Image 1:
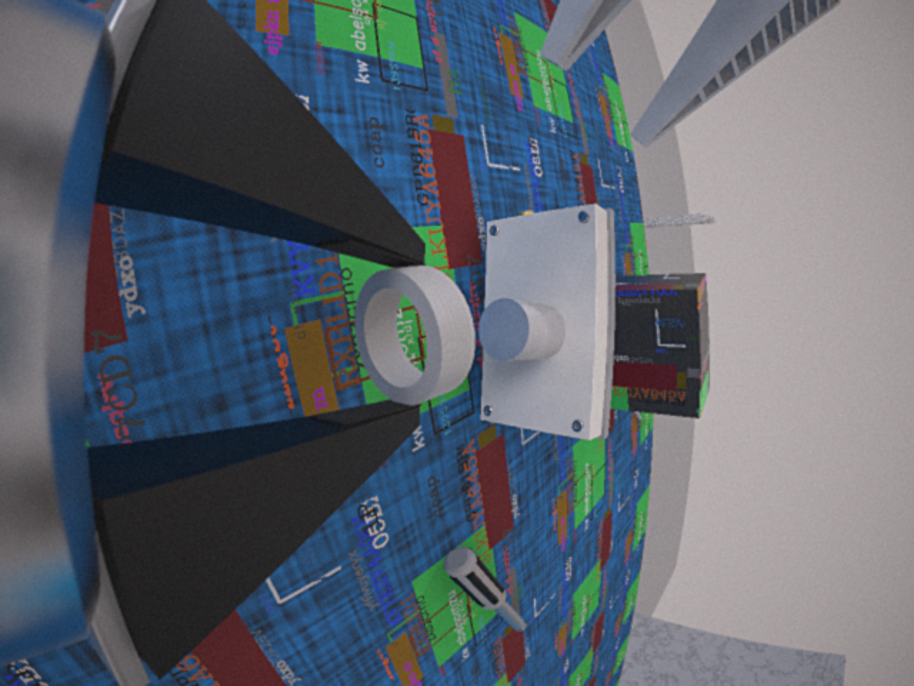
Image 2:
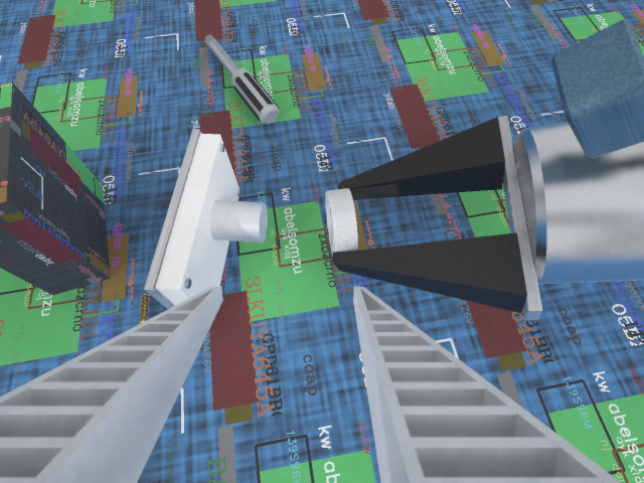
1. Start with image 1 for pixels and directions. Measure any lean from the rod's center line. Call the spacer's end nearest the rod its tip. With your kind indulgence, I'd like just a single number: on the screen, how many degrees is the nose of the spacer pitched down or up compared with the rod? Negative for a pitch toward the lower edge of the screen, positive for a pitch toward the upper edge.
+12.2°

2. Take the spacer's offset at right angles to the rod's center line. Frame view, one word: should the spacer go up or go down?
up

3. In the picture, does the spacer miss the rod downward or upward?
It misses downward in the picture.

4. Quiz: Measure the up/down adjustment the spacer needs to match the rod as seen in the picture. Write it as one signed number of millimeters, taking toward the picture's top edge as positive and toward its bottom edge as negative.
+2 mm
